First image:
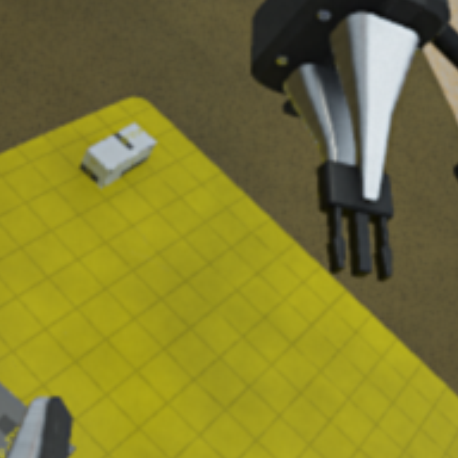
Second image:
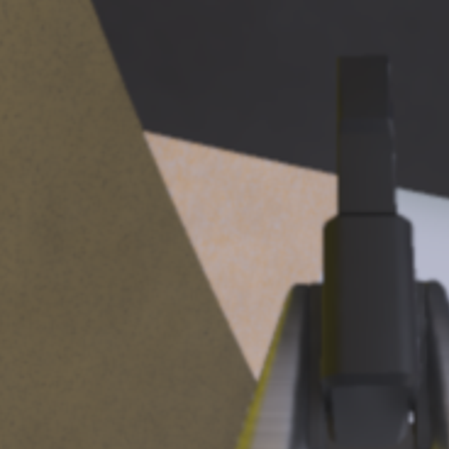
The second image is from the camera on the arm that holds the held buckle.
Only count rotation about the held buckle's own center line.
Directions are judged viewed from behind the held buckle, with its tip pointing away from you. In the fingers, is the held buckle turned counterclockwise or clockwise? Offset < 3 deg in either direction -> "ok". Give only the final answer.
ok
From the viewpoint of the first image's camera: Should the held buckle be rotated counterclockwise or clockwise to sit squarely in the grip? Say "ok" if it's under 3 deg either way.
ok
